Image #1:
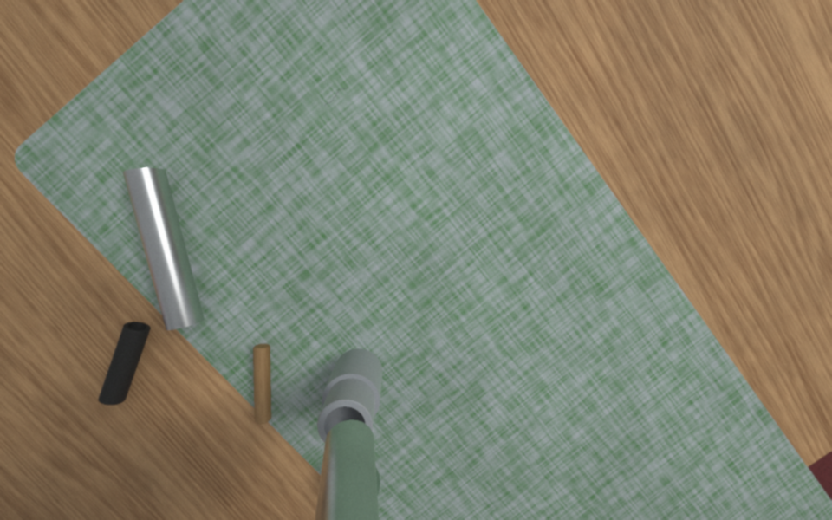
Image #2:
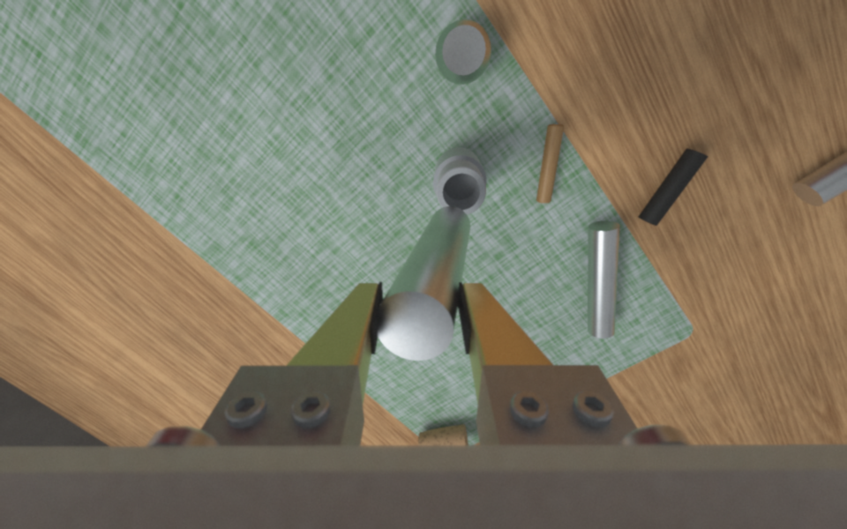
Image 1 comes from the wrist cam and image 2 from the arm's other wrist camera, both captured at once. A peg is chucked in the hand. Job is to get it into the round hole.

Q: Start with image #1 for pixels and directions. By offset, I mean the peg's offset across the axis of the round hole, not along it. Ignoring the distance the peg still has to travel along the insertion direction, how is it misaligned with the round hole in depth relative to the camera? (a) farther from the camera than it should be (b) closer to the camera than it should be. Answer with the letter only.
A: b
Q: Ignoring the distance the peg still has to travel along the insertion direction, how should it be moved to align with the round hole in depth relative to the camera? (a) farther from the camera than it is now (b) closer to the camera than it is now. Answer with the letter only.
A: a
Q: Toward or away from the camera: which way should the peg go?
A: Away from the camera
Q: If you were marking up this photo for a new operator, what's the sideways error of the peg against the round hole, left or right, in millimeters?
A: Right, 2.9 mm
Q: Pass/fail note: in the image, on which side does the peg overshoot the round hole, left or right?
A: Right
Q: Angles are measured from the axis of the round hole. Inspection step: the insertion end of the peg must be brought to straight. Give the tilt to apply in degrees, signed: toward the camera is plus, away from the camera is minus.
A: -2°
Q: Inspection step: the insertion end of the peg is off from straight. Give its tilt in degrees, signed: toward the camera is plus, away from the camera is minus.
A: 2°
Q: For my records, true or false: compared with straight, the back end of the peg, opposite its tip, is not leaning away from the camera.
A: False
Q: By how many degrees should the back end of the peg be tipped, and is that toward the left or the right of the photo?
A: 7°, toward the left.
